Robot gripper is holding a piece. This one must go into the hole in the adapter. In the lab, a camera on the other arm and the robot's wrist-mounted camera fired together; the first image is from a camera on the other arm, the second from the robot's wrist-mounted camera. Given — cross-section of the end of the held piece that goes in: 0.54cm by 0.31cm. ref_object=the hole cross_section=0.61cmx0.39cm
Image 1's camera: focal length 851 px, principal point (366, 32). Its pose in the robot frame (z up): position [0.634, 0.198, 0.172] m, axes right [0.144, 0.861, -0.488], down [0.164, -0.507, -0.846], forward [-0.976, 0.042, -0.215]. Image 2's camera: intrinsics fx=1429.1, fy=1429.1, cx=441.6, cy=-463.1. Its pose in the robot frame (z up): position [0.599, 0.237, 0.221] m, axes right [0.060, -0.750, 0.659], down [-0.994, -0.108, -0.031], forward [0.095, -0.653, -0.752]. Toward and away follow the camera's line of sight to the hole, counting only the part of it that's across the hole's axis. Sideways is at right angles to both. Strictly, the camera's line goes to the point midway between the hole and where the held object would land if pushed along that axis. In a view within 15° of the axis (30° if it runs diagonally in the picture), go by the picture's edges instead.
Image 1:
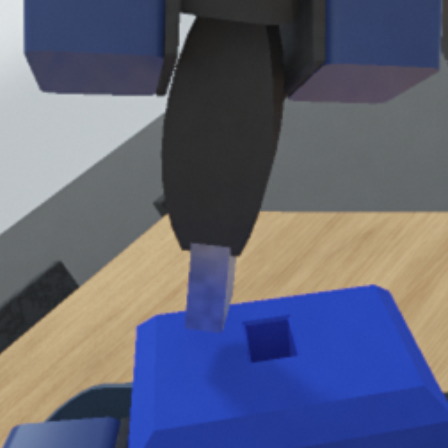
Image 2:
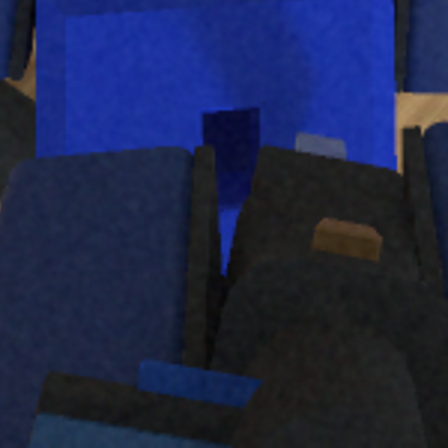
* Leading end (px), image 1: (209, 312)
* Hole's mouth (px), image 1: (270, 337)
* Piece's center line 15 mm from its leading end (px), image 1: (223, 151)
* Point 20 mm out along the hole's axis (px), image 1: (258, 114)
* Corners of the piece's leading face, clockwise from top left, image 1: (197, 292), (232, 297), (221, 334), (184, 329)
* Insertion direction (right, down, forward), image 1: [0.03, 0.98, 0.20]
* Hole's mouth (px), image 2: (231, 158)
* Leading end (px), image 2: (312, 177)
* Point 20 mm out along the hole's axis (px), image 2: (267, 276)
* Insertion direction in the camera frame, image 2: [-0.24, 0.11, 0.97]
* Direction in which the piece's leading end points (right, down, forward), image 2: [-0.10, 0.21, 0.97]
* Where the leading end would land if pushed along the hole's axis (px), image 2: (306, 164)
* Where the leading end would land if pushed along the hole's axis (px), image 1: (211, 340)
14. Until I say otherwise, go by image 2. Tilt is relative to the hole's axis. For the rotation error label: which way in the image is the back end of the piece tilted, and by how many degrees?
Left, 5°
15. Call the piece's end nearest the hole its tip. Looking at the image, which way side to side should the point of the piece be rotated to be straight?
Left
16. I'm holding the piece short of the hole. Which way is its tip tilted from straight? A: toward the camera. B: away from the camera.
B
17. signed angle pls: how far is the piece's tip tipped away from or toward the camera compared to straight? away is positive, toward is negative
+9°
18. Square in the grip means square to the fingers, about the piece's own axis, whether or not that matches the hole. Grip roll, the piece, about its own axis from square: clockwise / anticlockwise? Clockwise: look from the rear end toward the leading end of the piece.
Clockwise
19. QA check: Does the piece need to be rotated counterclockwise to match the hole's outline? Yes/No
Yes
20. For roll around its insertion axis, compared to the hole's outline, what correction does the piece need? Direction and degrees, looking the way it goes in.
Counterclockwise 13°
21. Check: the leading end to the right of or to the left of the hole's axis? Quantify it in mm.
4.4 mm right
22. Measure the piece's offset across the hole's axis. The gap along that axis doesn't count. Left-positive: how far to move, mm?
4.4 mm
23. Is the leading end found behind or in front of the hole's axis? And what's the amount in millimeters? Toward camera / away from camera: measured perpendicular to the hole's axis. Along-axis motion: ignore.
2.6 mm behind
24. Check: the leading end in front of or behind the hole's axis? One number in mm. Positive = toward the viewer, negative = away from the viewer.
-2.6
